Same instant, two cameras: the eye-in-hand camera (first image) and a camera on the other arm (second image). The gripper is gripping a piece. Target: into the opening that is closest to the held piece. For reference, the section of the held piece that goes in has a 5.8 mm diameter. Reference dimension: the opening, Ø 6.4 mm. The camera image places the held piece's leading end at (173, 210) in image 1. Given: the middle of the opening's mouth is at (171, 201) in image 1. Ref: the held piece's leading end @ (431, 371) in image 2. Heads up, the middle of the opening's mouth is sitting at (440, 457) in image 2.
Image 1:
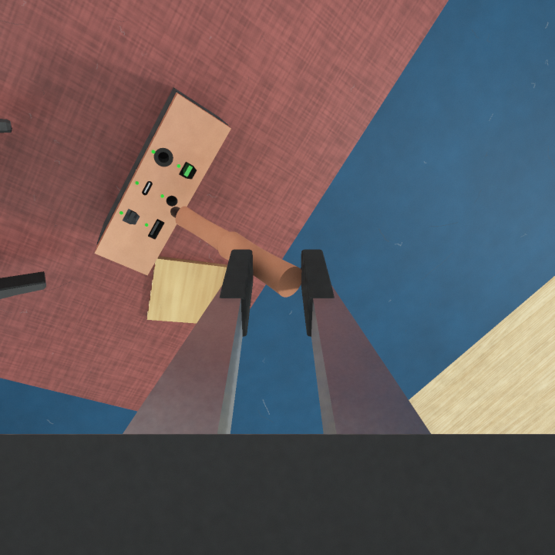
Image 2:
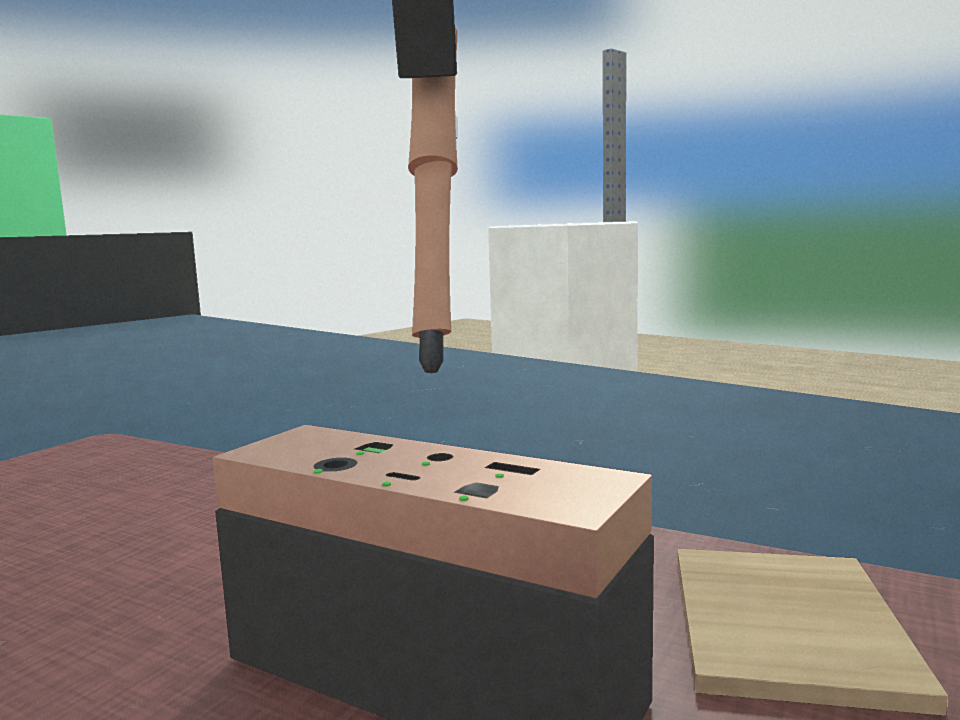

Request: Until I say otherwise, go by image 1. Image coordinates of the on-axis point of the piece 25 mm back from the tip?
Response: (196, 224)
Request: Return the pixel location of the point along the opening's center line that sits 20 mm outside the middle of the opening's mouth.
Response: (173, 211)
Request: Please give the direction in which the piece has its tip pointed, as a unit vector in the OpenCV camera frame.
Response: [-0.64, -0.39, 0.66]
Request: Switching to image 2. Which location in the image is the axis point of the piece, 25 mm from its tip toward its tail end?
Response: (432, 274)
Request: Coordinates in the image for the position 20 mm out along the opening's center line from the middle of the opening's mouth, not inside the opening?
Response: (436, 377)
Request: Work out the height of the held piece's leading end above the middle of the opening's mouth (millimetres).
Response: 21.4
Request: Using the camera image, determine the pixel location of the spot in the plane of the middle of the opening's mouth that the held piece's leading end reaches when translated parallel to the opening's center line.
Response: (435, 457)
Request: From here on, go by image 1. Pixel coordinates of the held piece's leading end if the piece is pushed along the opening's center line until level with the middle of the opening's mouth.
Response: (171, 198)
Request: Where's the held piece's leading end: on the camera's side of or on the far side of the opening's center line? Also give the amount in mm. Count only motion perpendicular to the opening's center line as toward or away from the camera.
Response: 1.2 mm to the camera's side
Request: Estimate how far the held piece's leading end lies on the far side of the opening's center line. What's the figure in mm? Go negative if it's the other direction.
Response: -1.2
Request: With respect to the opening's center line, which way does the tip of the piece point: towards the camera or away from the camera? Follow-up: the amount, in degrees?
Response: 3 deg towards
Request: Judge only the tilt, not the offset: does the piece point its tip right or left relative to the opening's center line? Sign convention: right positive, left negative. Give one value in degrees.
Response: -25
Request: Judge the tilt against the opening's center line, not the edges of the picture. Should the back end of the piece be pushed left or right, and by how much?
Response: Left, 25°
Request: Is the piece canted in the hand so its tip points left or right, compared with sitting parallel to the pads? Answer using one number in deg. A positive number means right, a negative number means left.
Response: -40
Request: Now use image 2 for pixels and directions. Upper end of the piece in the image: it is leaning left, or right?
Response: right
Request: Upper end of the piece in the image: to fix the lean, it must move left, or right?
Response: left
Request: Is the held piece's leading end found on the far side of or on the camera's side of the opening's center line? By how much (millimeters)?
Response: 0.2 mm to the far side
